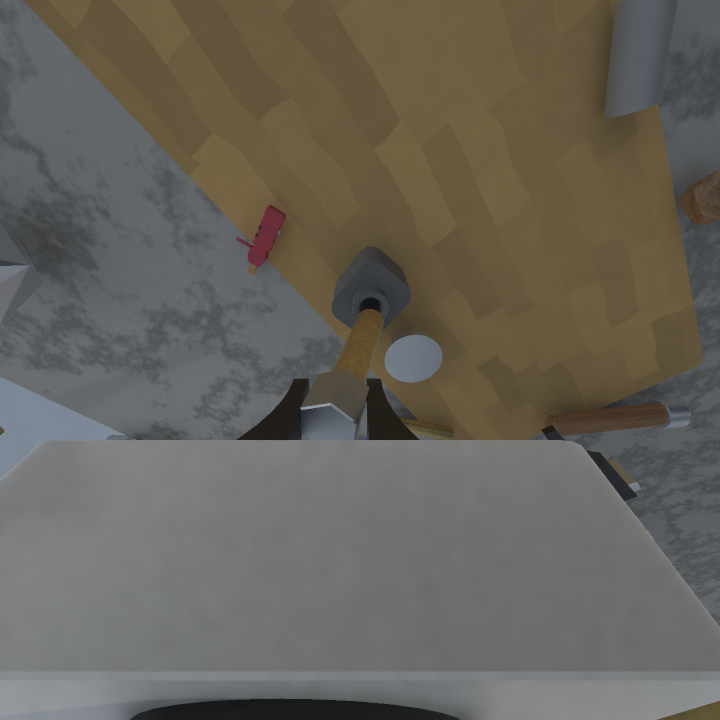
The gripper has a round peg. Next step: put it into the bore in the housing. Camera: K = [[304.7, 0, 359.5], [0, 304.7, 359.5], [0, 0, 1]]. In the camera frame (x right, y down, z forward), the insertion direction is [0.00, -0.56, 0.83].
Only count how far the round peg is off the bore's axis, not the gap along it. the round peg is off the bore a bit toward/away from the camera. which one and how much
toward, 7 mm
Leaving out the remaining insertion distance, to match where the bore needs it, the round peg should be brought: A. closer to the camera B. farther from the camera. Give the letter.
B
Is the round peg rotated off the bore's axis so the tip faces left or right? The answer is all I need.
right
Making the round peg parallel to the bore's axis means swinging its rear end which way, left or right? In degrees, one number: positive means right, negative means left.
12
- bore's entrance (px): [370, 309]
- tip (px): [370, 321]
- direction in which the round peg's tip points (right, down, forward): [0.21, -0.54, 0.81]
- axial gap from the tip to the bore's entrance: 29 mm
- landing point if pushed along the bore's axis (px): [369, 297]
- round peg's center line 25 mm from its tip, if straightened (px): [372, 349]
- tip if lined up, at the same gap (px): [372, 334]
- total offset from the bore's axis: 7 mm
